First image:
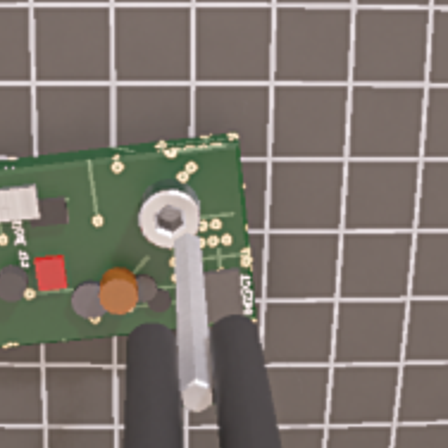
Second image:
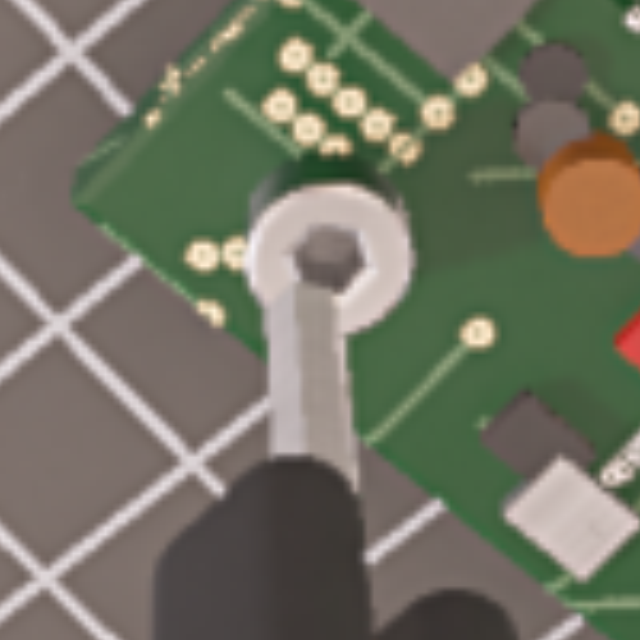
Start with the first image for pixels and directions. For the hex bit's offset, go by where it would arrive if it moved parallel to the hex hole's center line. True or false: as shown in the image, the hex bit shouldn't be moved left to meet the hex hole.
False
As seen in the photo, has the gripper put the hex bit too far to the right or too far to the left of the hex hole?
It has put it too far to the right.
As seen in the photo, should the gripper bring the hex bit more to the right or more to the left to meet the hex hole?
It should bring it more to the left.
